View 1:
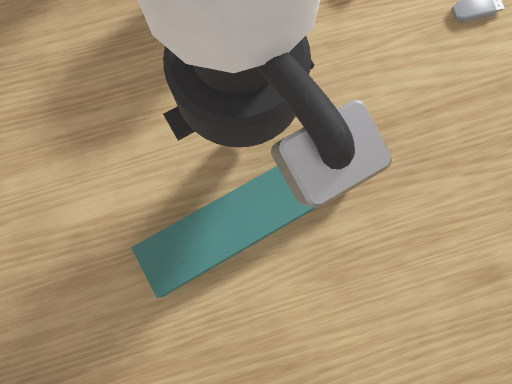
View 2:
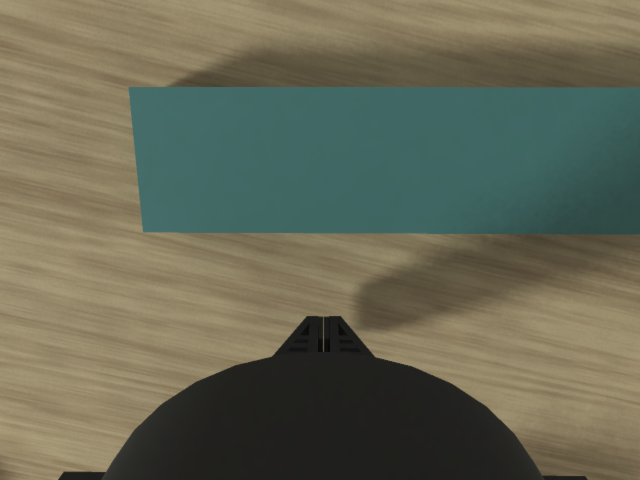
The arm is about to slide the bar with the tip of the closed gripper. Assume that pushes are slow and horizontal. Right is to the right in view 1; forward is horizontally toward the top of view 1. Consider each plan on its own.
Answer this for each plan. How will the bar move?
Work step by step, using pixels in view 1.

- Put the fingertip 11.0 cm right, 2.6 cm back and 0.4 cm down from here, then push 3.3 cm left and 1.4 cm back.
Center of mass: (246, 216)
Path: (376, 163) to (337, 179)
The line of the push goes through the center of mass.
That leaves almost no lever to turn it.
Answer: It slides along with almost no turn.

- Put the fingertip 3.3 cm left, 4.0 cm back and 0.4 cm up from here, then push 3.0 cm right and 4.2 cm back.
Center of mass: (246, 216)
Path: (201, 177) to (238, 230)
Looking along the push, its line passes 1.2 cm right of the center of mass.
Pushing on the right turns it counterclockwise.
Answer: It slides, and turns counterclockwise by about 20° (seen from above).
